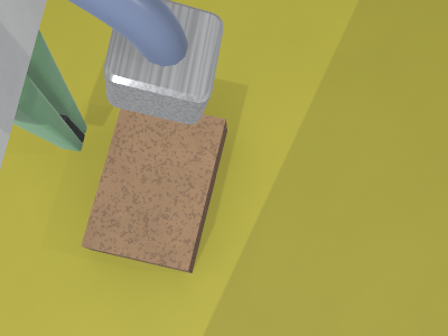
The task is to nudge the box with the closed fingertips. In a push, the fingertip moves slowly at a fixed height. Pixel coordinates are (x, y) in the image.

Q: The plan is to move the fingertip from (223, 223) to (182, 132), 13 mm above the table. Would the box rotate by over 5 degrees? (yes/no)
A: yes

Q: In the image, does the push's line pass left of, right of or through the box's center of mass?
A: Right of it
